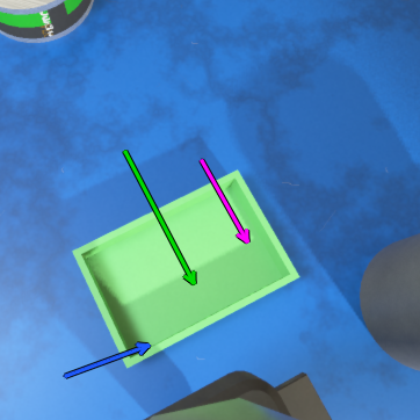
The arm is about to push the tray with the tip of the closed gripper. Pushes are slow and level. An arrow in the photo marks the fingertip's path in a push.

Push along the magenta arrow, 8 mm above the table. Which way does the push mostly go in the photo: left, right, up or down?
down

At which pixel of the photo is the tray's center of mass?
(183, 266)

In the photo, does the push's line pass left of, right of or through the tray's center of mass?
Right of it

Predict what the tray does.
It slides, and turns clockwise by about 30° (seen from above).
